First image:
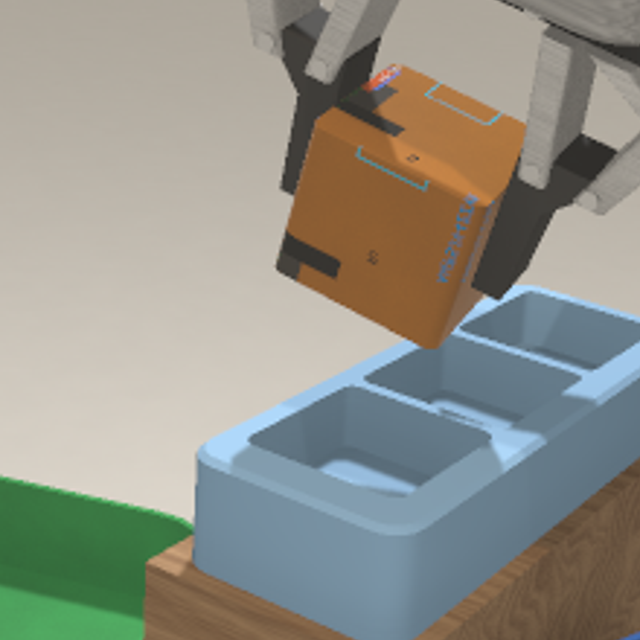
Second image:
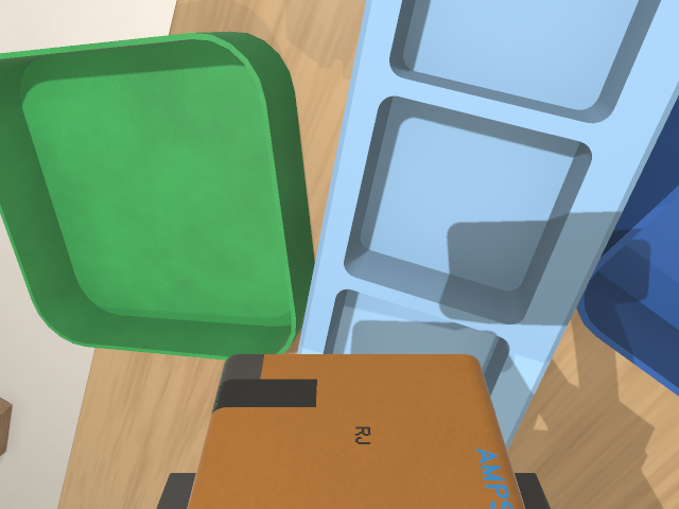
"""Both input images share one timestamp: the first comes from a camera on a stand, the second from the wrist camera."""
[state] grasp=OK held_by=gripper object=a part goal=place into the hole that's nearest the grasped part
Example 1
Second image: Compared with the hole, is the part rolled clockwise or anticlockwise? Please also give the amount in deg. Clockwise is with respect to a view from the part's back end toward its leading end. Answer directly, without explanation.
anticlockwise, 10 deg
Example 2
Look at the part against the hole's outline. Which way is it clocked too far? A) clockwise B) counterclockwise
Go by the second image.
B
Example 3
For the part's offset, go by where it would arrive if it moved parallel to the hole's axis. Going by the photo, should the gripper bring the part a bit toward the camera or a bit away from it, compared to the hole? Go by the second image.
A bit away from the camera, 14.3 mm.
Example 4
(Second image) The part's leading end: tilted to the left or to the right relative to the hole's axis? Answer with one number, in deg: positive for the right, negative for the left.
-17
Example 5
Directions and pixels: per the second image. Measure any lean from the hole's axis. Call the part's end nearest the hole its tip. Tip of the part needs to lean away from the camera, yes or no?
Yes
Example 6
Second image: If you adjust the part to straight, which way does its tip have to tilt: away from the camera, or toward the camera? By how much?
Away from the camera, 6 degrees
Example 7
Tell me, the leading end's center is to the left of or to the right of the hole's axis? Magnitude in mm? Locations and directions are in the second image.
left, 7.6 mm
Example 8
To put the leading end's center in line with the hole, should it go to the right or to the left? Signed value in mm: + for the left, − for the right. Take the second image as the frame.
-7.6
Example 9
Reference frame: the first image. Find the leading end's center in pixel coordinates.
[391, 270]
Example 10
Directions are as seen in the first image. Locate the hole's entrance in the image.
[372, 437]
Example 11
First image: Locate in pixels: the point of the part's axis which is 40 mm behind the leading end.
[434, 141]
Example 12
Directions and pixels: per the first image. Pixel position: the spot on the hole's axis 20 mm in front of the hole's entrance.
[378, 366]
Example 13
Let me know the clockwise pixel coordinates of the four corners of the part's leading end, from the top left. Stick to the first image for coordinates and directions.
[270, 268], [354, 196], [504, 272], [433, 354]
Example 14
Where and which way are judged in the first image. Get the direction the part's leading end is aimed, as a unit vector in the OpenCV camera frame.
[-0.29, 0.80, 0.53]
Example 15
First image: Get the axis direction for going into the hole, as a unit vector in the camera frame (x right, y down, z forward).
[-0.10, 0.94, 0.31]
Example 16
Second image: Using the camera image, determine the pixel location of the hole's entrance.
[401, 381]
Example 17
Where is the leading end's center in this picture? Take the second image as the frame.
[350, 436]
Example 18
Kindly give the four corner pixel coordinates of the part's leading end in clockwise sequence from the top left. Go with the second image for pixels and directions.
[221, 353], [483, 353], [451, 501], [247, 501]
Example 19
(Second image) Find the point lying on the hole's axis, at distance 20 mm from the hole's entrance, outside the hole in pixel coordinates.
[388, 430]
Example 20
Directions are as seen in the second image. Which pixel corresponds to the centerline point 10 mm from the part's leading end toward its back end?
[351, 481]
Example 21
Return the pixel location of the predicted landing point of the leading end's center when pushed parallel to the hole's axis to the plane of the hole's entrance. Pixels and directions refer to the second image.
[387, 332]
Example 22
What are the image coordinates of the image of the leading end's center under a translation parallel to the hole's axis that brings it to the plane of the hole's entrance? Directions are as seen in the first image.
[379, 411]
